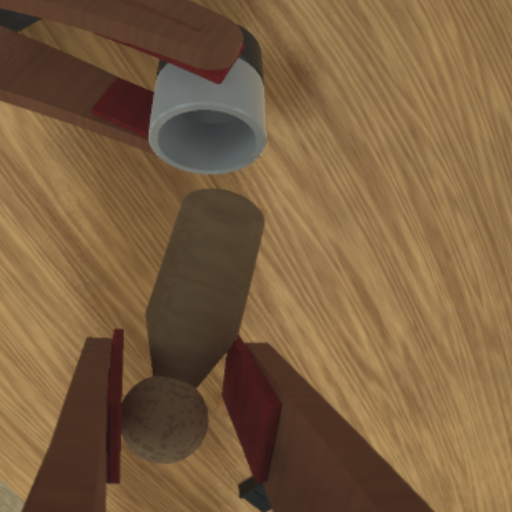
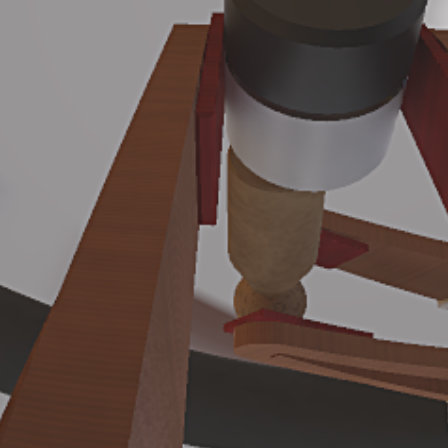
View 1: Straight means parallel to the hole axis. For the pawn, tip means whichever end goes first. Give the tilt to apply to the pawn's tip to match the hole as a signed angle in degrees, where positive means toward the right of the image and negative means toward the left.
-12°
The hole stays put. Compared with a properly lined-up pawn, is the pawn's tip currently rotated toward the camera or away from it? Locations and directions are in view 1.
The tip is rotated 2° away from the camera.
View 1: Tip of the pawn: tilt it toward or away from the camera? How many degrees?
Toward, 2°
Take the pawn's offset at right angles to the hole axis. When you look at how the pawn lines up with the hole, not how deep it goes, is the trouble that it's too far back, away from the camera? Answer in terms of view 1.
Yes
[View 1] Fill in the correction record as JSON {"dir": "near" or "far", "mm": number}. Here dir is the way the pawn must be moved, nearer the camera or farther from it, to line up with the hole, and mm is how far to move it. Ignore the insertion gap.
{"dir": "near", "mm": 4.7}
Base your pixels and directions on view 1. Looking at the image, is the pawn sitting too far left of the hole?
No
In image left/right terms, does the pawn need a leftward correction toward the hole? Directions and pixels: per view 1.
Yes
